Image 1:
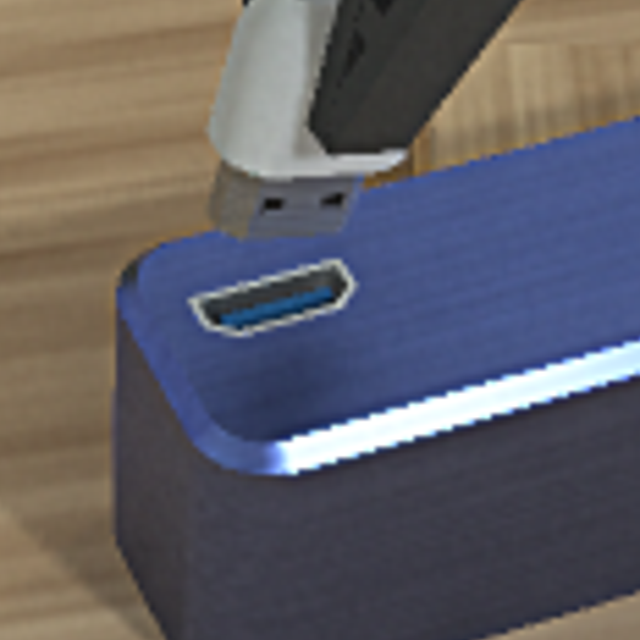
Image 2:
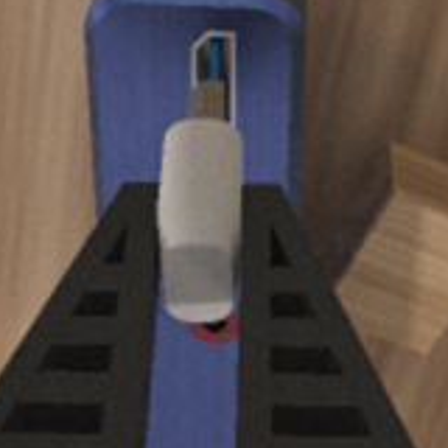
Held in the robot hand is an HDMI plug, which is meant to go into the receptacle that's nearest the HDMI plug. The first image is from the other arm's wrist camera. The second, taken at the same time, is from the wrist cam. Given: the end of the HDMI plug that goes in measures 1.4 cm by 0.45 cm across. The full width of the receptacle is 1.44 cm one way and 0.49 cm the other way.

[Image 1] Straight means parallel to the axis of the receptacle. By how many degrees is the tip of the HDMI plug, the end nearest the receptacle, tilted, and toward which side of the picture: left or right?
11° to the left

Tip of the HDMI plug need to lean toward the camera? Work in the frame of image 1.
No

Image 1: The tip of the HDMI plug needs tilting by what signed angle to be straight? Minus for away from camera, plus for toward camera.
-9°

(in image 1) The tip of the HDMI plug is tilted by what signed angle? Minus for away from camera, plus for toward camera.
+9°
